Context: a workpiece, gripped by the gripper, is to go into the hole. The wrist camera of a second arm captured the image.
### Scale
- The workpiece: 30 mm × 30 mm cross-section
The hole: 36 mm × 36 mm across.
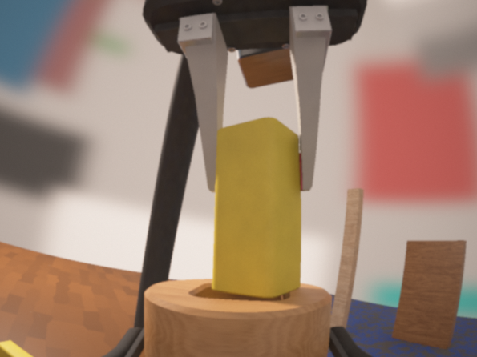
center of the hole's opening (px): [241, 290]
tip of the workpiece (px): [257, 289]
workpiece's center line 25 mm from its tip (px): [259, 231]
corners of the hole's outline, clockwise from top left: [186, 295], [209, 282], [284, 284], [286, 300]
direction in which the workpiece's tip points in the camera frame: [-0.03, 0.96, -0.27]

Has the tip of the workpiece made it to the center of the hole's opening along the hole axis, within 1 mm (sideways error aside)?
yes
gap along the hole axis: 0.1 mm
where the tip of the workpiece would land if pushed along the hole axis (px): [257, 289]
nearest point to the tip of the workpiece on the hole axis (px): [241, 290]

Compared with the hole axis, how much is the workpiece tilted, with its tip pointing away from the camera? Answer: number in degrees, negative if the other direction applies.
0

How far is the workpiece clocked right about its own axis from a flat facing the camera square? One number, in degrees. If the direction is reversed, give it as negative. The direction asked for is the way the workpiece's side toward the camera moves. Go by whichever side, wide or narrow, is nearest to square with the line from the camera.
-30

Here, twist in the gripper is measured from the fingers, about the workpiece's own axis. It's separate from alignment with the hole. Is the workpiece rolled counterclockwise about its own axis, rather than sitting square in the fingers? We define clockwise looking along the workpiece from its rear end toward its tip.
no

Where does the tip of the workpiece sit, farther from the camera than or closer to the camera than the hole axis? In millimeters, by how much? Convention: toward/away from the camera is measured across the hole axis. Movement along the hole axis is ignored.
Can't tell exactly from this view: somewhere between 5.0 mm closer and 5.0 mm farther. A closer look or another angle would help.

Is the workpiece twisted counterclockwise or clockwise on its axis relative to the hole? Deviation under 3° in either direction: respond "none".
clockwise

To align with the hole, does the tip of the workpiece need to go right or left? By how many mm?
6.5 mm left

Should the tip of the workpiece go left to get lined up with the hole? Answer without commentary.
yes
